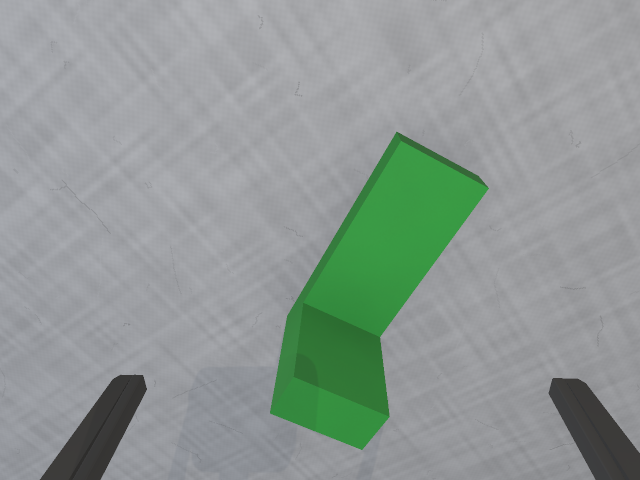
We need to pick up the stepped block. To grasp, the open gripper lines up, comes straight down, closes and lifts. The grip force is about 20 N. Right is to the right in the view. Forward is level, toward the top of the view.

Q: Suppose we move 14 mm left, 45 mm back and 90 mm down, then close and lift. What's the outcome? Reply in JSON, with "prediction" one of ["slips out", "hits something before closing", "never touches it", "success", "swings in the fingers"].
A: {"prediction": "never touches it"}

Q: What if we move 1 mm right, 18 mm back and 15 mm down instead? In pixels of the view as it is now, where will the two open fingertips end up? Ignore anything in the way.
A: [182, 390] and [512, 394]

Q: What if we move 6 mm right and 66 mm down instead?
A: [234, 245] and [487, 243]
